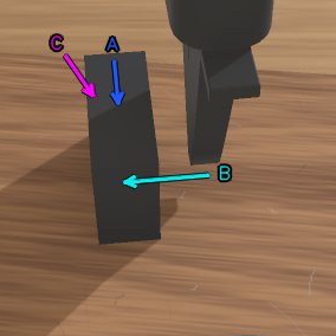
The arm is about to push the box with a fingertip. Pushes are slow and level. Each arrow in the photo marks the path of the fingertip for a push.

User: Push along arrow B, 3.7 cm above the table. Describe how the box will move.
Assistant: It slides, and turns clockwise by about 25° (seen from above).

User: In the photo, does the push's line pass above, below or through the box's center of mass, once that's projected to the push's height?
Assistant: Below it

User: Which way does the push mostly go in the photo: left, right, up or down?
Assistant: left

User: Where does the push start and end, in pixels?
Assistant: From (208, 175) to (125, 182)
